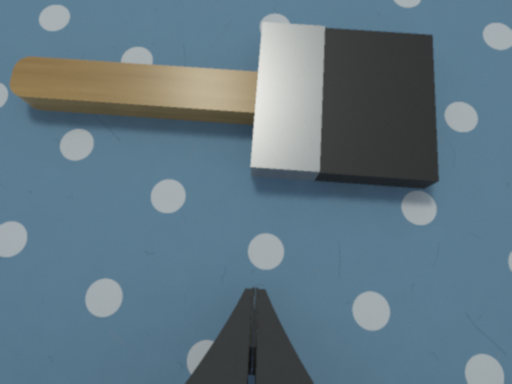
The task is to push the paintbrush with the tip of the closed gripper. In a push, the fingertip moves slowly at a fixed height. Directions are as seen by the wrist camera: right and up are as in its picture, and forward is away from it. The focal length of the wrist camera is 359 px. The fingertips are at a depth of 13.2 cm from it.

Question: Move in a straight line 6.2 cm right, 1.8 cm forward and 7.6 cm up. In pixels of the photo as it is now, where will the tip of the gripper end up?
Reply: [403, 105]

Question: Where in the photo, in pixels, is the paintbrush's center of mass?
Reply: [273, 100]

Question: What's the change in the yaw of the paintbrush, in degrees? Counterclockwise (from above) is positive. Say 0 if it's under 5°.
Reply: 23

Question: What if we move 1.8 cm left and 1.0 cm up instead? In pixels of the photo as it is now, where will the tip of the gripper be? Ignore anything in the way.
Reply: [204, 272]

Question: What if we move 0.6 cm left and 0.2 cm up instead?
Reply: [237, 294]
